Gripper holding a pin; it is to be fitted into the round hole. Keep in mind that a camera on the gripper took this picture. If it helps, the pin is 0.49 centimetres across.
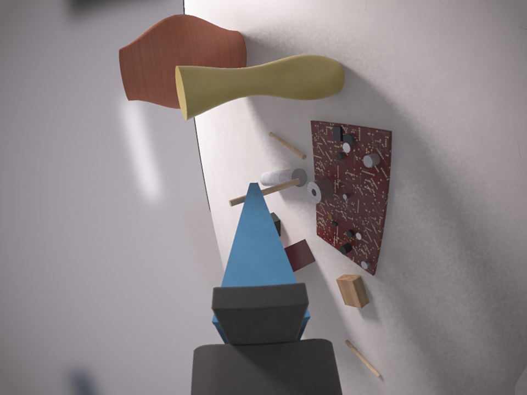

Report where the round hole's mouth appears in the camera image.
(313, 192)

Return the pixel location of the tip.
(298, 181)

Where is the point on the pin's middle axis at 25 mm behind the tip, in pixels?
(271, 189)

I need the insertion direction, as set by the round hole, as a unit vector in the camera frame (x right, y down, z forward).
[0.89, -0.30, 0.35]

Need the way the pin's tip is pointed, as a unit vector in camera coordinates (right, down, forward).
[0.88, -0.30, 0.38]

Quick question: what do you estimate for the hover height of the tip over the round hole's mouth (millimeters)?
2.3

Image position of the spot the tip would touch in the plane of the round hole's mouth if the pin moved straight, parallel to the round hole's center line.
(300, 180)

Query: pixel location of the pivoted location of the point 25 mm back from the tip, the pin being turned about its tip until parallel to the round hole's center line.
(271, 190)

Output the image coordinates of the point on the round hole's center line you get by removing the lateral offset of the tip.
(311, 193)

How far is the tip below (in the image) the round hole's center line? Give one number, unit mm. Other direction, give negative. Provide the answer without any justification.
-12.5

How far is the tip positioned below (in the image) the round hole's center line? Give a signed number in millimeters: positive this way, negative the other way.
-12.5

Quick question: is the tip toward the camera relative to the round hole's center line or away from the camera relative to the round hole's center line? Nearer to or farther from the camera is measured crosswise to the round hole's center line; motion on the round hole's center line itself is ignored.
away

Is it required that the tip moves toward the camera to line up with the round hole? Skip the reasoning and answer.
yes
